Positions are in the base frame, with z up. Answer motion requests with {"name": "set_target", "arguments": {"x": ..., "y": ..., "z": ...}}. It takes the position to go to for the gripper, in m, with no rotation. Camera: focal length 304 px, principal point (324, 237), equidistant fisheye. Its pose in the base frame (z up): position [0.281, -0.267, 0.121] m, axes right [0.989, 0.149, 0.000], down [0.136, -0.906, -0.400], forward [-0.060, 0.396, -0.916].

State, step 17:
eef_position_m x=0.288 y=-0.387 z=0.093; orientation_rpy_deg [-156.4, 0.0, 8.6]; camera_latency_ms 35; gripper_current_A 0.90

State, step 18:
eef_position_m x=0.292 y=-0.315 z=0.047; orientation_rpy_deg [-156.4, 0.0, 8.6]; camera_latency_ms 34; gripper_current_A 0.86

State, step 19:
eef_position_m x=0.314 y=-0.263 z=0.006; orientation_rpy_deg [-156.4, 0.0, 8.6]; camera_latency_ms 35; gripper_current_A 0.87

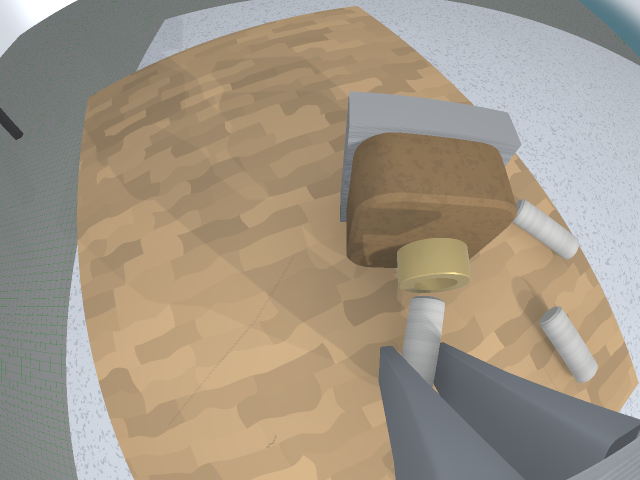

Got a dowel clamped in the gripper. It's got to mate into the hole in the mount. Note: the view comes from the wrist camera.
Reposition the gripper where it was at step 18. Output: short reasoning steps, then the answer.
Now at x=0.314 y=-0.263 z=0.006
Move by x=-0.022 y=-0.052 z=0.041
x: 0.314 - 0.022 = 0.292
y: -0.263 - 0.052 = -0.315
z: 0.006 + 0.041 = 0.047
Answer: {"name": "set_target", "arguments": {"x": 0.292, "y": -0.315, "z": 0.047}}

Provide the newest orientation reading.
[-156.4, 0.0, 8.6]

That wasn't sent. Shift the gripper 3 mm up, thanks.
{"name": "set_target", "arguments": {"x": 0.314, "y": -0.263, "z": 0.009}}
